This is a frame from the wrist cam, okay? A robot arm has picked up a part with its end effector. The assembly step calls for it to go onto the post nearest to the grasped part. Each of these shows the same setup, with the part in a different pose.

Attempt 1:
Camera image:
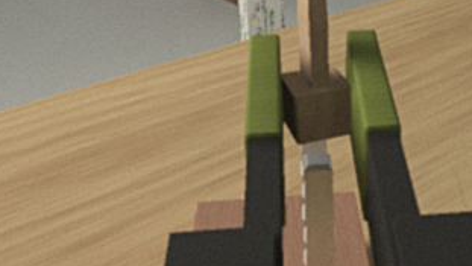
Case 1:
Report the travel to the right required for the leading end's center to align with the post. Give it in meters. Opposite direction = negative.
-0.0002

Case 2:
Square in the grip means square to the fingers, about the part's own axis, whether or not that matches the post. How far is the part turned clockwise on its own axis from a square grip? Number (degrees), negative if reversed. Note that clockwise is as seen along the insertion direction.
-14

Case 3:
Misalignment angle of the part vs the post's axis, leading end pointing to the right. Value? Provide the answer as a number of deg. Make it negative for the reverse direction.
1

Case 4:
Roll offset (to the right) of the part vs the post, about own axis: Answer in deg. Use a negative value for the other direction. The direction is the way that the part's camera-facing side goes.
14

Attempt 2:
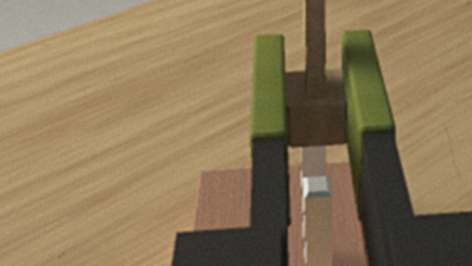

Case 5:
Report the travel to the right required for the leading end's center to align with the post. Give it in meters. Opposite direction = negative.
0.0000

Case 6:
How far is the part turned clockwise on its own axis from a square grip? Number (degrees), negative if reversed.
0

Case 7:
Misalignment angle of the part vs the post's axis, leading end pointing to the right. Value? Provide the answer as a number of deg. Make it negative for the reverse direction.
0

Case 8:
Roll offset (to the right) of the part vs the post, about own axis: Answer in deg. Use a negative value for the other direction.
0

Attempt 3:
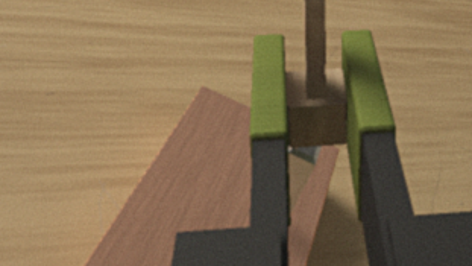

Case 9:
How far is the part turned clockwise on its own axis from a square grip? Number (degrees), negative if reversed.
0

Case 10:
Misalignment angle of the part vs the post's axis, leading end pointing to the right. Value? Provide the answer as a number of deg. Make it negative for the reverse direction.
21

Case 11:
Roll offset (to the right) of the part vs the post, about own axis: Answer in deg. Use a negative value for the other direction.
17

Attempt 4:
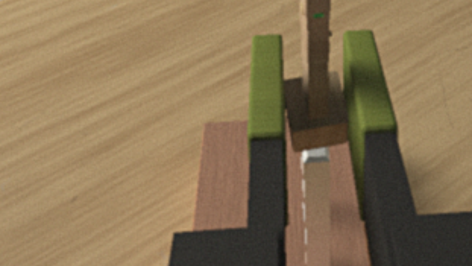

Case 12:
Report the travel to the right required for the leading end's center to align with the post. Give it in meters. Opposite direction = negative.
-0.0001

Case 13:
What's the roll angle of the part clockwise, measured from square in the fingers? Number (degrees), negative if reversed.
-7

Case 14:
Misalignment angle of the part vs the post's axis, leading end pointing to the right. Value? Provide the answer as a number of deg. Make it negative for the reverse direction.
0

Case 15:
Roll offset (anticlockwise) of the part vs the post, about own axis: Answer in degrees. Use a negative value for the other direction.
7

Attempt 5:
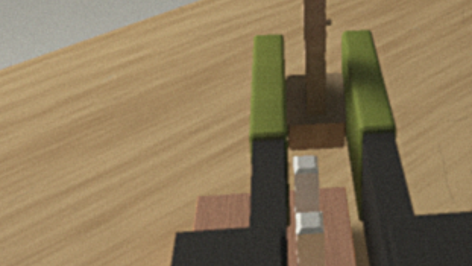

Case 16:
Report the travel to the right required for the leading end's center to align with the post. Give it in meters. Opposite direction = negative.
-0.0020

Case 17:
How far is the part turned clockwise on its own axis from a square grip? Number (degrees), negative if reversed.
1

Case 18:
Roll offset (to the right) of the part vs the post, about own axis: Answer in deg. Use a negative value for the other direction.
-1

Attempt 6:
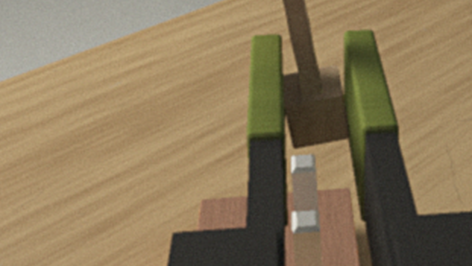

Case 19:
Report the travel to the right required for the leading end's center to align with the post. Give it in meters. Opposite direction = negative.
-0.0049

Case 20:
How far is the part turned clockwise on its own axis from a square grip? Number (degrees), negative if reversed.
0

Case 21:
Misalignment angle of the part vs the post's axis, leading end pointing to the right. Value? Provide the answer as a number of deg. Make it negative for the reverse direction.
7

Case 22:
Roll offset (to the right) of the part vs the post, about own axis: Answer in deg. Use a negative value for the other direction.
1

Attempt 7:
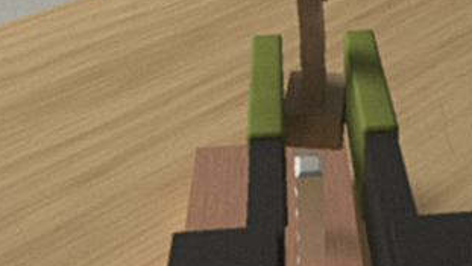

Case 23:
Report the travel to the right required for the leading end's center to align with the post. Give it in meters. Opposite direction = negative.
-0.0020

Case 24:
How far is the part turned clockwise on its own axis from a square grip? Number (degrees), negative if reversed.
10

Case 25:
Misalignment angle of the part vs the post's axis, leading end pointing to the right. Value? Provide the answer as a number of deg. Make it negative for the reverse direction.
1

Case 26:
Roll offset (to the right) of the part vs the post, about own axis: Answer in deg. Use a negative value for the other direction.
-10

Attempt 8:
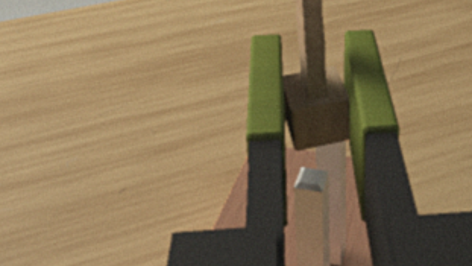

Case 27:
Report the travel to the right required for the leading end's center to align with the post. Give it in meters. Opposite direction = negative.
-0.0016

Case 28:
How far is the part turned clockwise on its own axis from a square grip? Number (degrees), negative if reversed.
-9

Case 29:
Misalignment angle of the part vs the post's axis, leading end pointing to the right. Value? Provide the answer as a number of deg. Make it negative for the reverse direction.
2

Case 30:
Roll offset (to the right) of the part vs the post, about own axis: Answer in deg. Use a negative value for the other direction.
27
